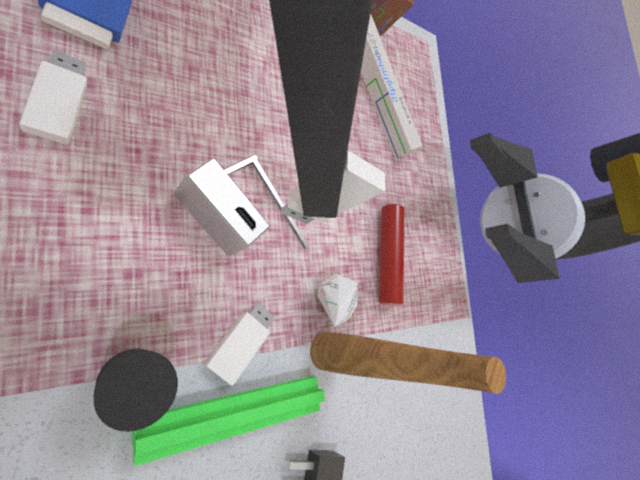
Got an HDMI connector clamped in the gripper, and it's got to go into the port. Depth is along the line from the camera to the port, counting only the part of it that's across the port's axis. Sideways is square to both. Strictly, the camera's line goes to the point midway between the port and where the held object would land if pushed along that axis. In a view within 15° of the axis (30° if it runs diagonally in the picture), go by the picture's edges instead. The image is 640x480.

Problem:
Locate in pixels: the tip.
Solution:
[293, 214]

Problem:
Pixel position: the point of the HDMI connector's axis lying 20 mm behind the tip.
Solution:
[322, 197]

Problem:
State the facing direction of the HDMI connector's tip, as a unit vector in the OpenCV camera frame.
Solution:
[-0.63, 0.28, 0.73]

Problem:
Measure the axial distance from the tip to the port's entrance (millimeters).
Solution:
39.8

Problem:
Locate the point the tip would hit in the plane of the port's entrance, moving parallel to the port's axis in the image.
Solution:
[258, 232]

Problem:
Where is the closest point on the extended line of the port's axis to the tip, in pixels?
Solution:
[280, 196]

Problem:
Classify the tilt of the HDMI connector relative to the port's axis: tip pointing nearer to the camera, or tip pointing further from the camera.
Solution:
nearer

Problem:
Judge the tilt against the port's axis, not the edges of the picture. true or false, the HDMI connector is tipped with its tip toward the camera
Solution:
true

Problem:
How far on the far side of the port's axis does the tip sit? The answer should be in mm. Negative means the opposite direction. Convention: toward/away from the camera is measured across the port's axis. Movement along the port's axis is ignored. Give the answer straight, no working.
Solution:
1.4

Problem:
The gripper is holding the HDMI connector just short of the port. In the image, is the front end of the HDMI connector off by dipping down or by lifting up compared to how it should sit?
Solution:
down

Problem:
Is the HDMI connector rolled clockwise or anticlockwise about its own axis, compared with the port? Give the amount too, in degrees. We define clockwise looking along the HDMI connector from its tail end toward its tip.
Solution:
34 degrees anticlockwise

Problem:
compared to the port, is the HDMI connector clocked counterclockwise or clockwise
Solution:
counterclockwise

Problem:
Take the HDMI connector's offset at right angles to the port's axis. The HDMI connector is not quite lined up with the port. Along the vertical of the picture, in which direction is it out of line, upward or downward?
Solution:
Downward

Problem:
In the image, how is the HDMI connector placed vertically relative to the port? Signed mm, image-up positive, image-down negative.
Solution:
-9.8 mm
